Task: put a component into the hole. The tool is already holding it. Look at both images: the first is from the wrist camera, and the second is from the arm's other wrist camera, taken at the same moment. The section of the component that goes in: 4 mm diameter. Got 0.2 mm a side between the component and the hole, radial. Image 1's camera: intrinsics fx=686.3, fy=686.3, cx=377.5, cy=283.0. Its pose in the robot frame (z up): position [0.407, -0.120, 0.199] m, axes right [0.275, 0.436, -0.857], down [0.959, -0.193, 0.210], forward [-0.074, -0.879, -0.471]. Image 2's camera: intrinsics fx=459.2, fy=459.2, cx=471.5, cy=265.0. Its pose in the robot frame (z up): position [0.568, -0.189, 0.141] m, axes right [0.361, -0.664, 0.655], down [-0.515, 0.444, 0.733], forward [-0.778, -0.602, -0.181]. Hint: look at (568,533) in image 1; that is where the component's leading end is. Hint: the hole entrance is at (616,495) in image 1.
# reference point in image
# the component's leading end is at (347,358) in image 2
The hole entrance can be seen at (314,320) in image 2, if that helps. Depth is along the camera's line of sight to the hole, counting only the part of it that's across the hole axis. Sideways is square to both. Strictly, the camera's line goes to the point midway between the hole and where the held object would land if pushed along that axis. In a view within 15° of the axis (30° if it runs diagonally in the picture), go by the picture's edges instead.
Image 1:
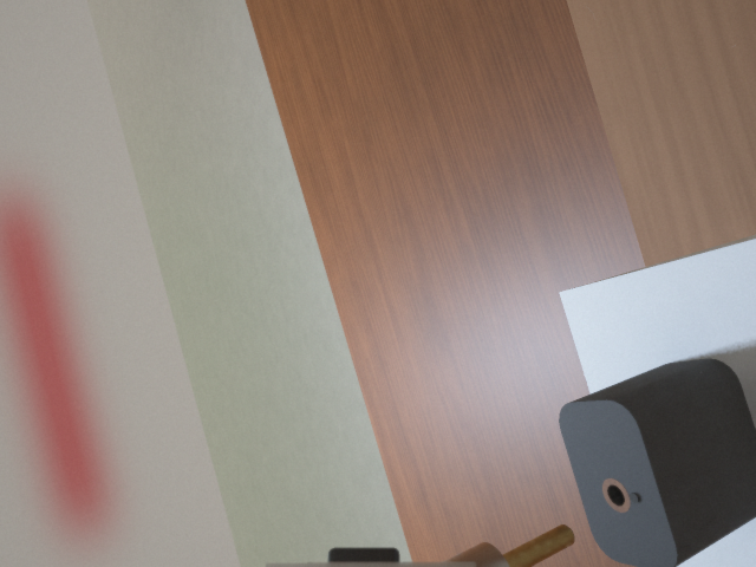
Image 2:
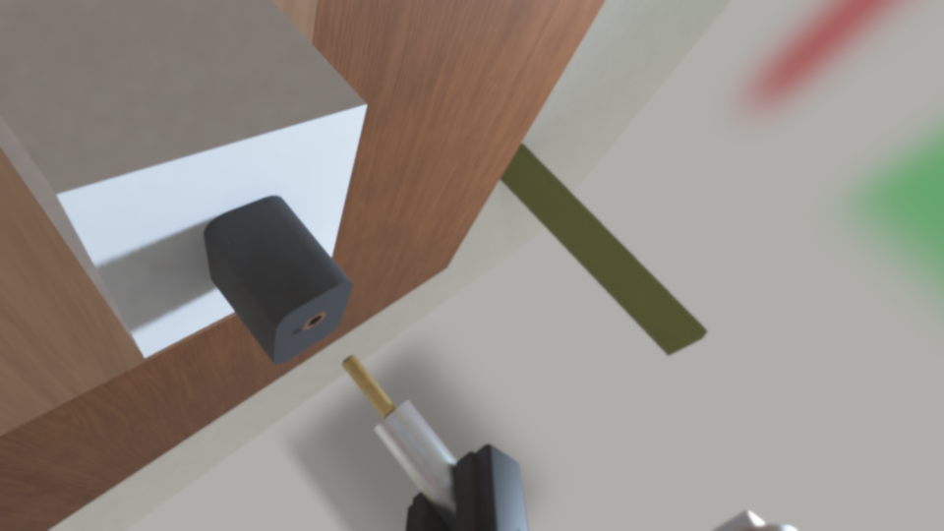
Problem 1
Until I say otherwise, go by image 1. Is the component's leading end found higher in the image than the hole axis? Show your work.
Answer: Tip at (568,533), hole at (616,495)
Gap along the axis ≈ 14.1 mm
Pushed straight in, it lands at (620,506)
Its miss has a component of 11.8 px down in the image
Scale that way ≈ 5.48 px/mm
Offset = 11.8 / 5.48 = 2.2 mm
Answer: no
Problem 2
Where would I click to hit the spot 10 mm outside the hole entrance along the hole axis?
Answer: (580,513)
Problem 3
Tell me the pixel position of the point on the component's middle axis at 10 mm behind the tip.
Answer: (529,554)
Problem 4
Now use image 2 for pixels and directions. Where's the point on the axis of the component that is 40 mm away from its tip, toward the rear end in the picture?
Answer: (448,487)
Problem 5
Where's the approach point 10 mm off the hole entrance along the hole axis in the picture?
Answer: (337,349)
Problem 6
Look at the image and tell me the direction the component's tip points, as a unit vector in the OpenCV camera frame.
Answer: [-0.66, -0.73, 0.18]
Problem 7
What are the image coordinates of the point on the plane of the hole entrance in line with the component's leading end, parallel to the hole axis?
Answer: (314,317)
